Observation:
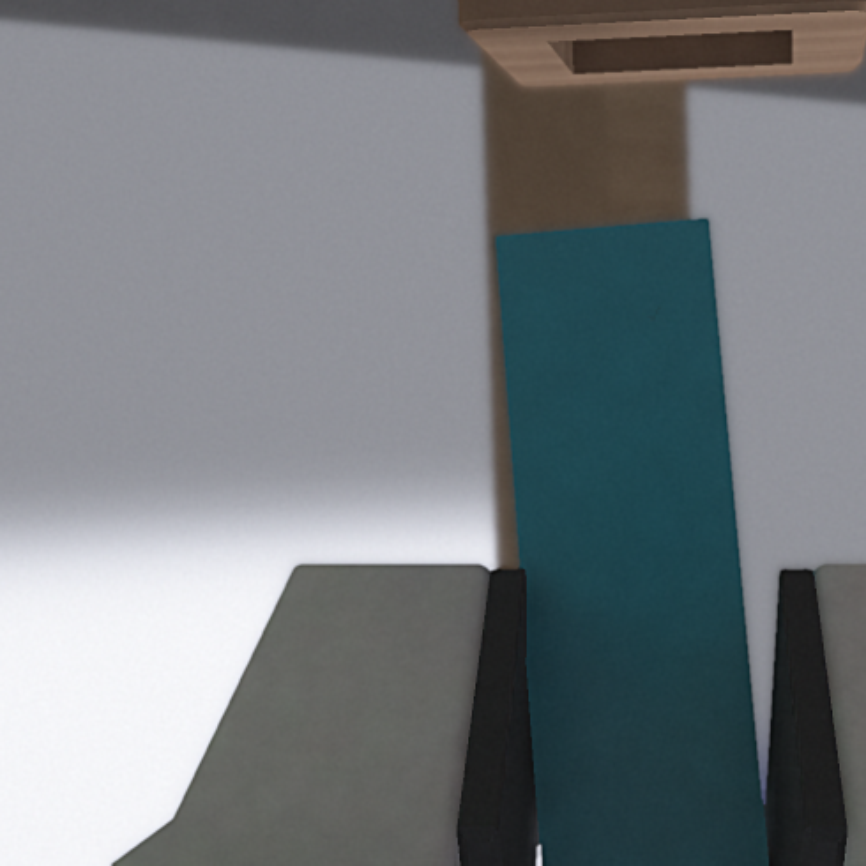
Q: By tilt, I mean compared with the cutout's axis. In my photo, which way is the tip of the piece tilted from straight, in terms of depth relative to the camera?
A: Away from the camera

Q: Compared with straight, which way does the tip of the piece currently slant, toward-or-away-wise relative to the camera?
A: Away from the camera

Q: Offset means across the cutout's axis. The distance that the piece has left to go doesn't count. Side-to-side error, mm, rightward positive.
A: -4 mm

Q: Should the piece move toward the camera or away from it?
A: away

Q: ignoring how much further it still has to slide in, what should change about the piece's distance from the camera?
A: make it farther

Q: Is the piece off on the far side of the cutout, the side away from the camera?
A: No

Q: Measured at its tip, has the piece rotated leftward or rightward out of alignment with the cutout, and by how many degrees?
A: Leftward, 3.2°

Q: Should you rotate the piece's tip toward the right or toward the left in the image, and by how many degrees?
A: Toward the right, 3.2°
